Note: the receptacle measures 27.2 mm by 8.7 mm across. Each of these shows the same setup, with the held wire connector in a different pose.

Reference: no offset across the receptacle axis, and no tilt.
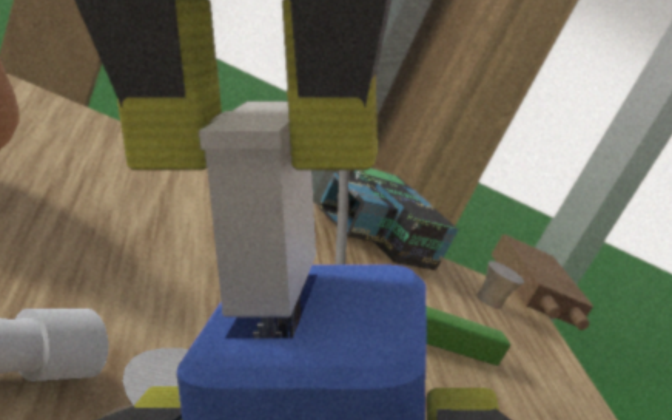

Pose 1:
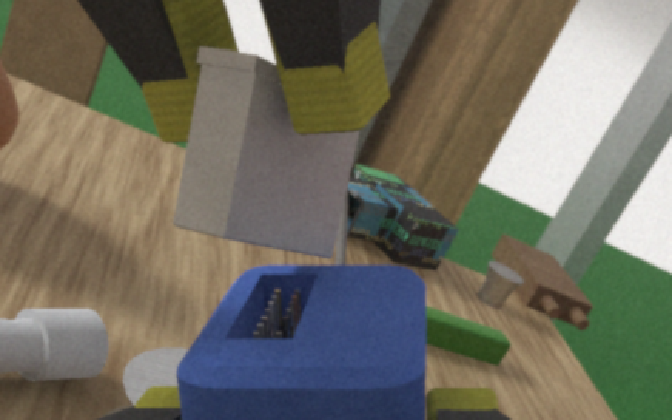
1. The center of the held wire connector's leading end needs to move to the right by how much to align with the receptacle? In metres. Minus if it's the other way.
0.0017

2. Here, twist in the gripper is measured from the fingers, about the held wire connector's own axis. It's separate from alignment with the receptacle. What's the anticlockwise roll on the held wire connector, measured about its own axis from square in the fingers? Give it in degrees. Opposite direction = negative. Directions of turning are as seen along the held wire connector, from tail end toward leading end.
-4

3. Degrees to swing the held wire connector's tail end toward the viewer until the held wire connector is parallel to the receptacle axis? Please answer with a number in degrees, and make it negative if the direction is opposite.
13

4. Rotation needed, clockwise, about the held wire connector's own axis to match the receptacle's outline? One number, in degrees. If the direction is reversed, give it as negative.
-27

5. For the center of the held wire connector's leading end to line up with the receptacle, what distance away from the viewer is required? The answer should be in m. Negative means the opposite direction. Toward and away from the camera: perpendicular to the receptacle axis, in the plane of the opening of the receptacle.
-0.0060

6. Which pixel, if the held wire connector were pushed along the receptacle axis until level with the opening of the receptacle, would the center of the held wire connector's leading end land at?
(262, 290)

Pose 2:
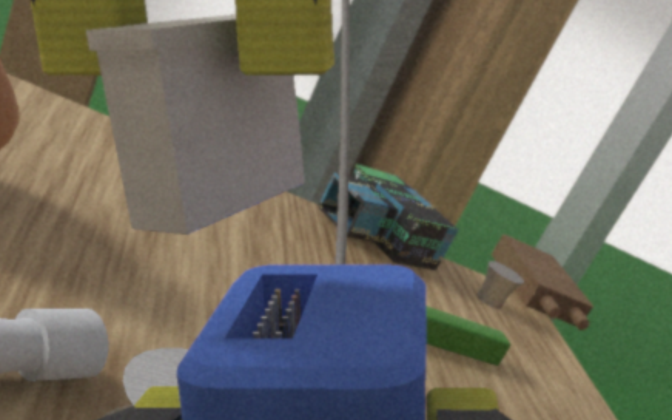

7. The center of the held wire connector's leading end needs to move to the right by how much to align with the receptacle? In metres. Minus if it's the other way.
0.0056

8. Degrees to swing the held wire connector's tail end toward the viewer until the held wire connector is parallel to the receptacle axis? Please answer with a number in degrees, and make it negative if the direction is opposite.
-1

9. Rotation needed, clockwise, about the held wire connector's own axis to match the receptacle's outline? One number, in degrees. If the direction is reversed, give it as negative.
-24

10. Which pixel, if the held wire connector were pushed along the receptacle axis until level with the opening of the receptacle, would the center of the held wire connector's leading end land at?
(235, 303)

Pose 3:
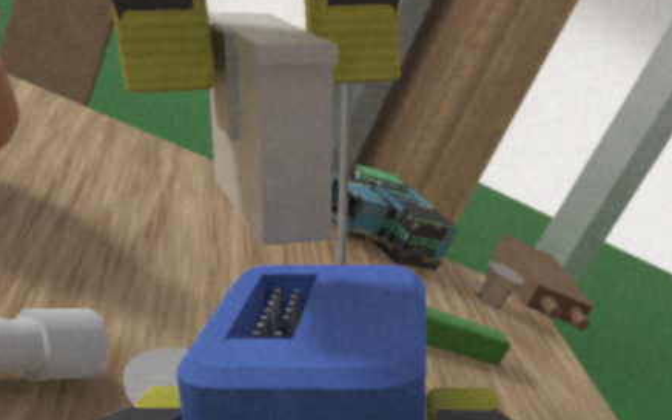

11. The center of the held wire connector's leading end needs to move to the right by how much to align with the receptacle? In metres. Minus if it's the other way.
0.0000

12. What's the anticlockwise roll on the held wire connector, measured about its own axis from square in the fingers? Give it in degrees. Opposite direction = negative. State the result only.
11

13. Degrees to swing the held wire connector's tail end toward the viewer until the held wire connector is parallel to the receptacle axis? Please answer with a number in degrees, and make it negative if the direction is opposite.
-5

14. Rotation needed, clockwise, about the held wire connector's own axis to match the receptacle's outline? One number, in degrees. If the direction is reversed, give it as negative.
24

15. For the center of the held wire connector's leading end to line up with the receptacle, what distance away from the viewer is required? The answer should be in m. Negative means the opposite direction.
-0.0001

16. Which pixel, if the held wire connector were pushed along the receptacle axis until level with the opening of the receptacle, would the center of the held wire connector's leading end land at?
(275, 303)

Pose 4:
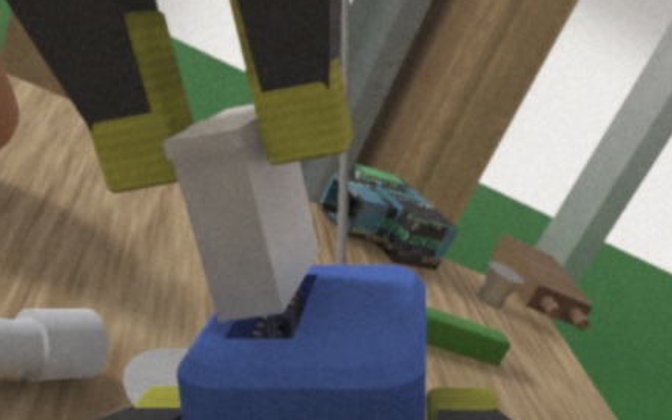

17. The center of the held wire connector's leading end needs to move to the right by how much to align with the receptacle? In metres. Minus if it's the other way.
0.0000

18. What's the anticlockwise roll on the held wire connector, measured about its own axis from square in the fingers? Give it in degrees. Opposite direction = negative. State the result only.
-3

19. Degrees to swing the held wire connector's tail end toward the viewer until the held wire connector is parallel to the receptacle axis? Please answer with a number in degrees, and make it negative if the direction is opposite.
2

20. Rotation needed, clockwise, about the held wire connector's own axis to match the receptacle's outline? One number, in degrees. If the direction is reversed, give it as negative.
-3

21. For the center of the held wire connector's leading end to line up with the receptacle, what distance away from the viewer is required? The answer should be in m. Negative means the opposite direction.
0.0000

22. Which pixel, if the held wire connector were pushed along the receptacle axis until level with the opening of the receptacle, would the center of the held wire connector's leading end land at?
(275, 303)

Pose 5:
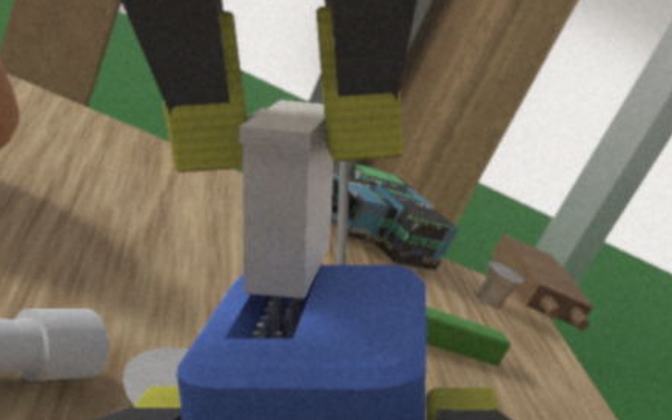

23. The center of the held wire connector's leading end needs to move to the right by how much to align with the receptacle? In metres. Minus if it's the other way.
-0.0025

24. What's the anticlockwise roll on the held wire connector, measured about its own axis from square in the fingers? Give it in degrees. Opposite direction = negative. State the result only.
-11

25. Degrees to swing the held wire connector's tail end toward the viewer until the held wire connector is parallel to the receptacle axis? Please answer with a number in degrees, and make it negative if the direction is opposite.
-1

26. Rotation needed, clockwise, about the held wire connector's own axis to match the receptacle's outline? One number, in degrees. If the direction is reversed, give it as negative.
-2

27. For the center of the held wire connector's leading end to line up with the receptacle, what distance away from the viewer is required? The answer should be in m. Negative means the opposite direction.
-0.0123

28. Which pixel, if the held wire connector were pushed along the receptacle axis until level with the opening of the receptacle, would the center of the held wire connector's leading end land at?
(291, 276)

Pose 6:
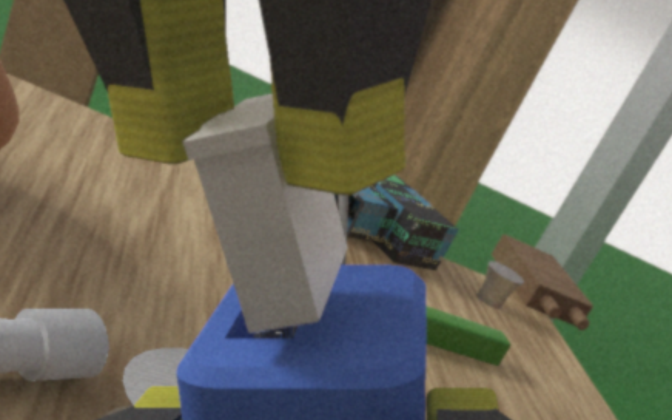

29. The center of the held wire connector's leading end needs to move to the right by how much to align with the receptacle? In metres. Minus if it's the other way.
-0.0039

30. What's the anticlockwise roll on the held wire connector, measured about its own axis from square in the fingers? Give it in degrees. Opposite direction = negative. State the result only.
28

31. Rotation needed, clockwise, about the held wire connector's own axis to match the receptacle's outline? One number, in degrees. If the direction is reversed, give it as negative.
-2

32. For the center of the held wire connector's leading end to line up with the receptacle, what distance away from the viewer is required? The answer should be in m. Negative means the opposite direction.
0.0084

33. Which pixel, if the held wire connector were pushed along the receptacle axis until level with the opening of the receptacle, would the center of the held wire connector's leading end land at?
(305, 322)
